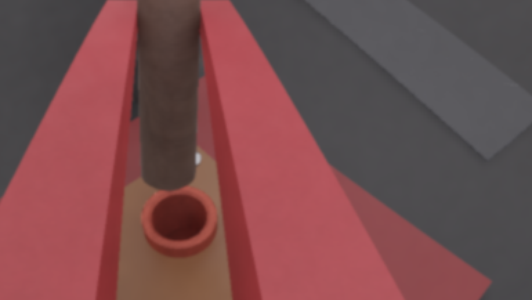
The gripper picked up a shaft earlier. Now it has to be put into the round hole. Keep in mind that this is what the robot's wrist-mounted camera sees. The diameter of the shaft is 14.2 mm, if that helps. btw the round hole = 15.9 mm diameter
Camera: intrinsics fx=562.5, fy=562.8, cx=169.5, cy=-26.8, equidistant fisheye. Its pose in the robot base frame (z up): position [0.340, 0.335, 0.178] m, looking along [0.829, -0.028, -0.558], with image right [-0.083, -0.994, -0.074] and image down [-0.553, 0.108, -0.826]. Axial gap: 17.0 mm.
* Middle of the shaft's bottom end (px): (168, 178)
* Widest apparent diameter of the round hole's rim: 57 px
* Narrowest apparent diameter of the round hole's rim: 47 px
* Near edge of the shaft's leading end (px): (170, 191)
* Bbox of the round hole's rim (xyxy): [150, 192, 207, 239]
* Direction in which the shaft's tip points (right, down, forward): [0.00, 0.95, 0.31]
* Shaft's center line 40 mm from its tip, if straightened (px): (153, 68)
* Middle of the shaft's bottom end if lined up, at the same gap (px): (174, 181)
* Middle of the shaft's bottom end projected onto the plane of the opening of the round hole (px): (172, 211)

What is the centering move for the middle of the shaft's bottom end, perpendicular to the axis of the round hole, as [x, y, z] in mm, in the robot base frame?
[-1.4, -1.6, 0.0]

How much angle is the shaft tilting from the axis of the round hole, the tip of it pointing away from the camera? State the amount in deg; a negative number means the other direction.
-15.8

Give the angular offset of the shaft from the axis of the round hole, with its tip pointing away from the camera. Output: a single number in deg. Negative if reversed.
-15.8

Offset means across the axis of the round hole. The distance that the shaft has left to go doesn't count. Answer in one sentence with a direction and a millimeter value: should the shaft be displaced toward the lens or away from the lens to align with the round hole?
It should be displaced 1.4 mm toward the lens.

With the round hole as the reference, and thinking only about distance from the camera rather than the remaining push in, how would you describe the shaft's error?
Further from the camera than the target

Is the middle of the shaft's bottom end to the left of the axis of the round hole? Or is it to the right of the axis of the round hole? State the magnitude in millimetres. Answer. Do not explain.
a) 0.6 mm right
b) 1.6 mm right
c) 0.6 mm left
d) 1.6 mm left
d

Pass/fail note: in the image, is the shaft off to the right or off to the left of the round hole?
Off to the left

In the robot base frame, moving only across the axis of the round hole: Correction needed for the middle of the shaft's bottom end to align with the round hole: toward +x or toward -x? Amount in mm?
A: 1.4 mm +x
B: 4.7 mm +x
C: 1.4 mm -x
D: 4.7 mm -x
C

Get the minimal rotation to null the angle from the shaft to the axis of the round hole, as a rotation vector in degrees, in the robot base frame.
[-6, -16, 0]

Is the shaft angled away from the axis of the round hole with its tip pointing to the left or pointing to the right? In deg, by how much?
Left, 5.8°

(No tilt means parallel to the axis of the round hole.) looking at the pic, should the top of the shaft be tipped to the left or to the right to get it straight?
left

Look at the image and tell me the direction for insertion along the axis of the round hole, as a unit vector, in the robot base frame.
[0.00, 0.00, -1.00]
